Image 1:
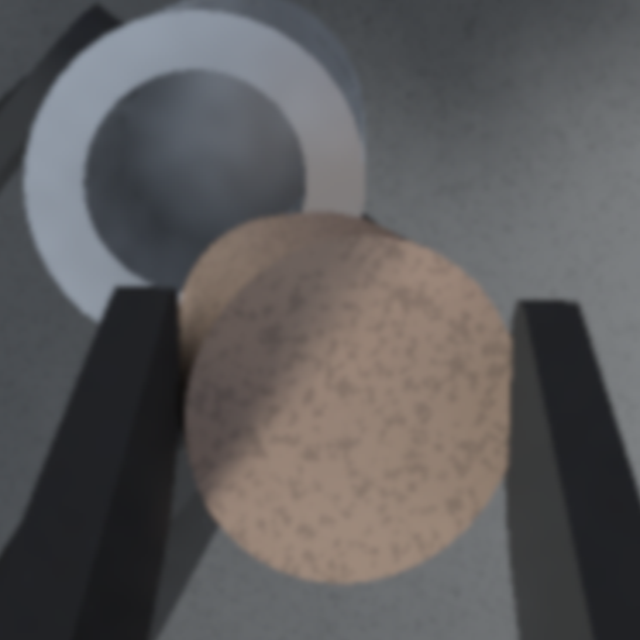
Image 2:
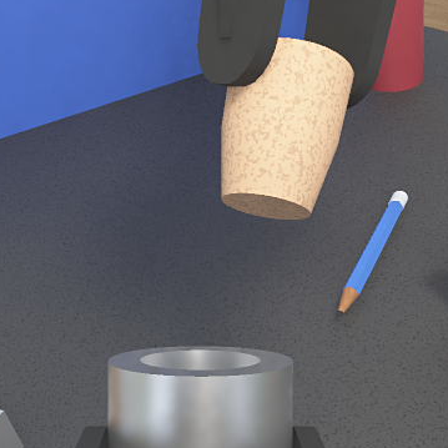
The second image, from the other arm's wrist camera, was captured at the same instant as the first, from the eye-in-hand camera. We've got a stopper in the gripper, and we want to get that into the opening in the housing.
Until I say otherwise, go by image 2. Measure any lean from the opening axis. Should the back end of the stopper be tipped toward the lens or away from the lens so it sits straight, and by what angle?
Toward the lens, 9°
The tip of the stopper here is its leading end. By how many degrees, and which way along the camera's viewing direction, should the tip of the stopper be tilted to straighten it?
9° away from the camera
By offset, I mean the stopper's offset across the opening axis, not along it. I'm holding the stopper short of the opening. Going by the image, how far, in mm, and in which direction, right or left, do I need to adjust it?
12.5 mm, left
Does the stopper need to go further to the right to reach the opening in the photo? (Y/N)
N
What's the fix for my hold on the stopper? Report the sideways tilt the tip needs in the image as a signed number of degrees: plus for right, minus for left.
11°
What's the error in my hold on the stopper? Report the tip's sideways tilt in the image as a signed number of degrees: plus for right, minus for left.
-11°
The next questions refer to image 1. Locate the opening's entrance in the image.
[195, 180]
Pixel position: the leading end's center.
[278, 317]
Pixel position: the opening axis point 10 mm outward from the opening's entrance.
[185, 195]
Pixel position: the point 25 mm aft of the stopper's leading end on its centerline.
[345, 395]
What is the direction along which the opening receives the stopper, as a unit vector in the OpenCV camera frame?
[-0.01, 0.02, 1.00]
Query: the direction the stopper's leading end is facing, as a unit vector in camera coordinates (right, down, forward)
[-0.25, 0.01, 0.97]
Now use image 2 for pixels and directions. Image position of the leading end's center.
[265, 207]
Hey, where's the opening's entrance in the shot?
[200, 359]
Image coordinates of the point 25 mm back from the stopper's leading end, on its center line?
[288, 86]
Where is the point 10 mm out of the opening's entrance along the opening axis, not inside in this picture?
[200, 307]
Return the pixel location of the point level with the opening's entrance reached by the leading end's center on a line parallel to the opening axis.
[265, 358]
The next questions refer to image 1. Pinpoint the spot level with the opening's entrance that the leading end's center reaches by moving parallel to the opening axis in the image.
[292, 252]
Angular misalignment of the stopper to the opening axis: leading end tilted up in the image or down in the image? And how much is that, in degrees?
0°
